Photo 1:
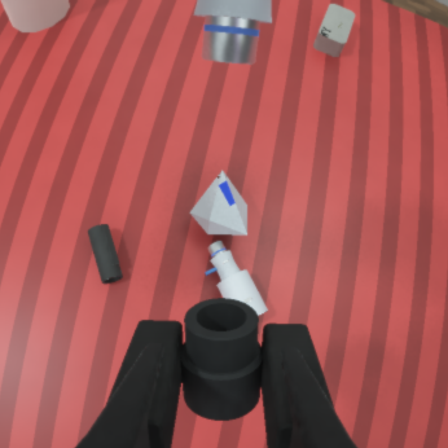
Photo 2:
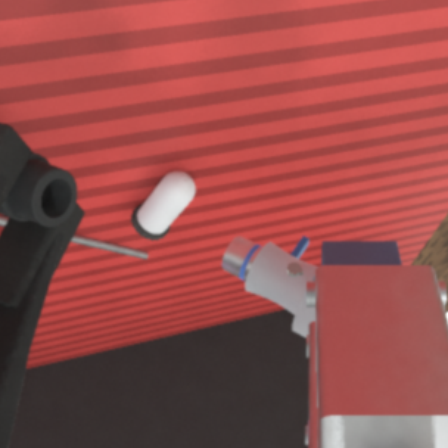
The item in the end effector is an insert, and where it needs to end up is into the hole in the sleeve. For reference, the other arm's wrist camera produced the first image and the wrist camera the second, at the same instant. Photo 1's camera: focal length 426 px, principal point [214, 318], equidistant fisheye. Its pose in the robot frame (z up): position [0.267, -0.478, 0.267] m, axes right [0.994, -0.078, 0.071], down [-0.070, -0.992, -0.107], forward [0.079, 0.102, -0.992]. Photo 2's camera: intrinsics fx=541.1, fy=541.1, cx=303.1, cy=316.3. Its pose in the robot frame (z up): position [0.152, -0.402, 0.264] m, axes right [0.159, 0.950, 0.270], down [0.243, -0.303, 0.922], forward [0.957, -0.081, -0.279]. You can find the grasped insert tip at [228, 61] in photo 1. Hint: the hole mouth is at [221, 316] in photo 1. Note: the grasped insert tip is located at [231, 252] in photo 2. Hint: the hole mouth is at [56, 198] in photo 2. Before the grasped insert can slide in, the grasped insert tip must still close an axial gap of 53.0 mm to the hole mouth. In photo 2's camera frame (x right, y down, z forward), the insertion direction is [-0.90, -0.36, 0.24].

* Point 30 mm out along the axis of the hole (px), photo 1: [220, 183]
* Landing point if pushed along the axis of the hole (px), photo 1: [228, 306]
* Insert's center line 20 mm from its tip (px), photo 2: [299, 287]
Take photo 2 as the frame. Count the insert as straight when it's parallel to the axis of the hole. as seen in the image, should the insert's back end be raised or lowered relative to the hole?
it should be raised.
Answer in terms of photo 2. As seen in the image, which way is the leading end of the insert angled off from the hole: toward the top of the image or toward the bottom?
top
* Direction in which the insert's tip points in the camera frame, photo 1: [-0.09, 0.78, 0.62]
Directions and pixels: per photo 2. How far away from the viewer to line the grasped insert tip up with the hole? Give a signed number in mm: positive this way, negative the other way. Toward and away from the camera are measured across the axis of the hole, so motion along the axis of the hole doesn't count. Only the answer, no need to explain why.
-2.9
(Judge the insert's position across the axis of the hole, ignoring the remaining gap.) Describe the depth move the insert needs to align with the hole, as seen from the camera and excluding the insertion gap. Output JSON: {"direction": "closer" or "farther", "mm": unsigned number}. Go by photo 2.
{"direction": "closer", "mm": 2.9}
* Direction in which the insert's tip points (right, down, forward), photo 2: [-0.87, -0.46, 0.16]
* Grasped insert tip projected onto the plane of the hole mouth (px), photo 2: [68, 189]
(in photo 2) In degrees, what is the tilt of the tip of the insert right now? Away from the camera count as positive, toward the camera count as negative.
-4°
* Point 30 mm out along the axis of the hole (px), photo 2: [146, 233]
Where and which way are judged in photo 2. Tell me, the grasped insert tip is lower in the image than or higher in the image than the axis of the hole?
Higher
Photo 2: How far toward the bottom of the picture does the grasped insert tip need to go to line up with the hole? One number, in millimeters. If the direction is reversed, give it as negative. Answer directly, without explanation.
3.5
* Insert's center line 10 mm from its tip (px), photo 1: [233, 9]
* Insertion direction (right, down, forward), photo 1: [0.01, 0.83, 0.56]
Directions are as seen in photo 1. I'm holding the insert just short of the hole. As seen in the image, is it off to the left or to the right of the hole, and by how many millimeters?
To the right, 1.6 mm
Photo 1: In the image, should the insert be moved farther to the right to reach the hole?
No
